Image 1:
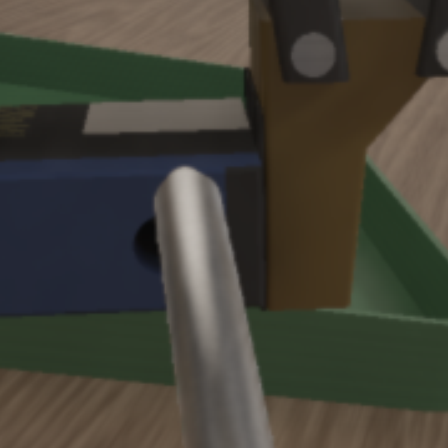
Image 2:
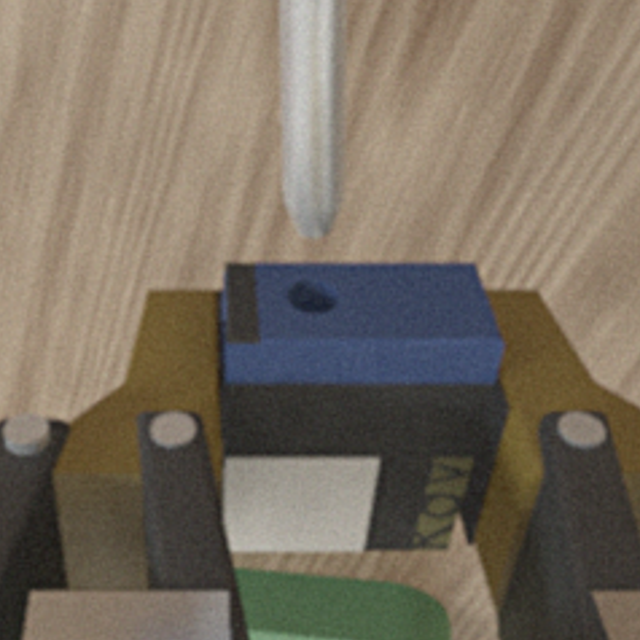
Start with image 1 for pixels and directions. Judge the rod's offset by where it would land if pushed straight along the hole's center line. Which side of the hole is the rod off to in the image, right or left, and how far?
Right, 2 mm
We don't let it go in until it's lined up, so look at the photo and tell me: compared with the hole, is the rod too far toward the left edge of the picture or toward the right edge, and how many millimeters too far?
Toward the right edge, 2 mm
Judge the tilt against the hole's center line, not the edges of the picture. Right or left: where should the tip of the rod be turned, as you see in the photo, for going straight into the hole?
right
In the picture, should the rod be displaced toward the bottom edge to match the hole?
Yes
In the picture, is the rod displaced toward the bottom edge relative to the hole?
No
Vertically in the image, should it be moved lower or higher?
Lower
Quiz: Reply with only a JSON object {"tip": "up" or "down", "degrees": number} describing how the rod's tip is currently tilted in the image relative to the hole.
{"tip": "up", "degrees": 14}
